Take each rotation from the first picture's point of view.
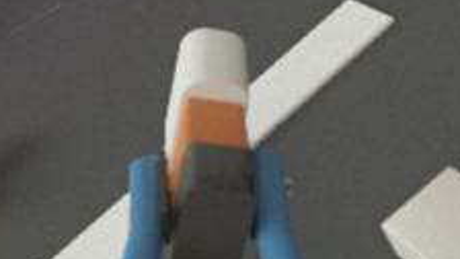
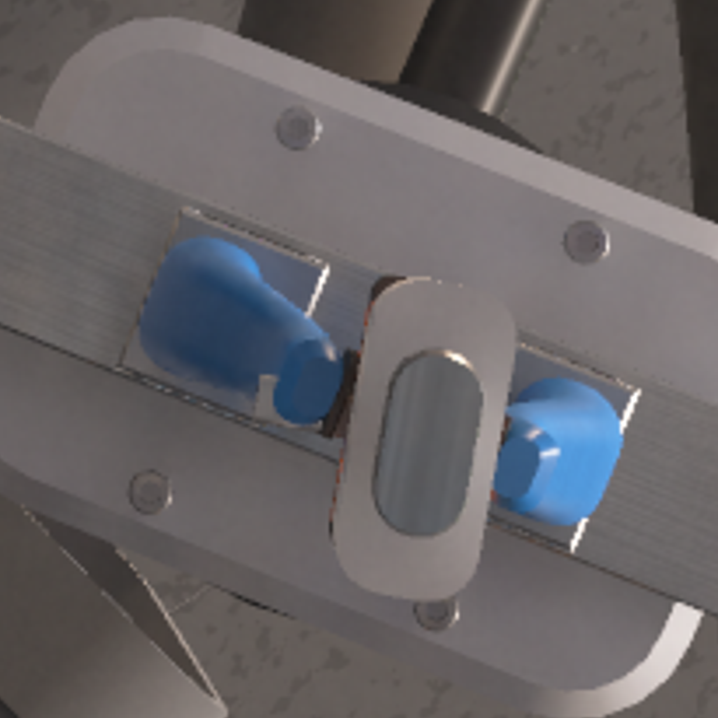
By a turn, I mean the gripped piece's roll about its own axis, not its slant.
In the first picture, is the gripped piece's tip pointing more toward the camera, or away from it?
Away

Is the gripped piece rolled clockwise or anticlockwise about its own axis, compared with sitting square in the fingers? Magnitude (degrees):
Clockwise, 12°
